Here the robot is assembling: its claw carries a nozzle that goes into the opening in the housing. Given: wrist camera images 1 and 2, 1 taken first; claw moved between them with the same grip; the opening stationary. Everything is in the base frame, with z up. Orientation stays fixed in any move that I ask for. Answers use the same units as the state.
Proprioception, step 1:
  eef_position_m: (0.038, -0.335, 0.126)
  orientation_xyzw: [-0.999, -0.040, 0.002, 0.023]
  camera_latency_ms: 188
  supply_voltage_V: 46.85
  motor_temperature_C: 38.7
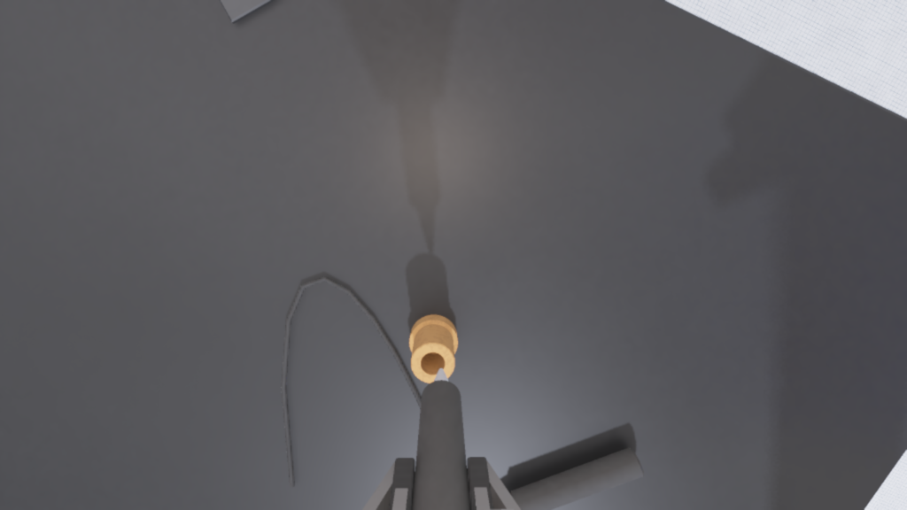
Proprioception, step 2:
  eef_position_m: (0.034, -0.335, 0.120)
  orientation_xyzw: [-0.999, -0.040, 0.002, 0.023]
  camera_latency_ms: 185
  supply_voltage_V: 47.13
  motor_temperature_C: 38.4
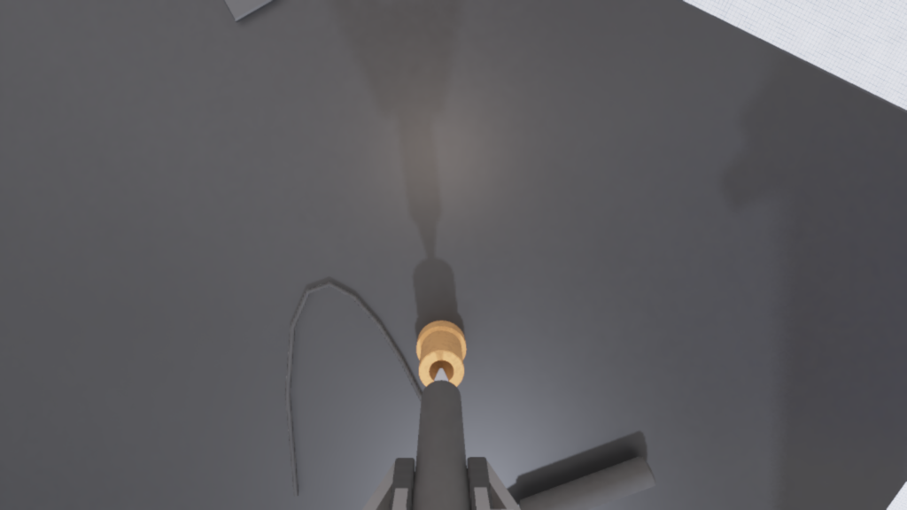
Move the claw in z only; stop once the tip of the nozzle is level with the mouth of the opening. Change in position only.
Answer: (0.000, 0.000, -0.003)
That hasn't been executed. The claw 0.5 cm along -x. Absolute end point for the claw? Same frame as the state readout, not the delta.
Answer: (0.029, -0.335, 0.120)
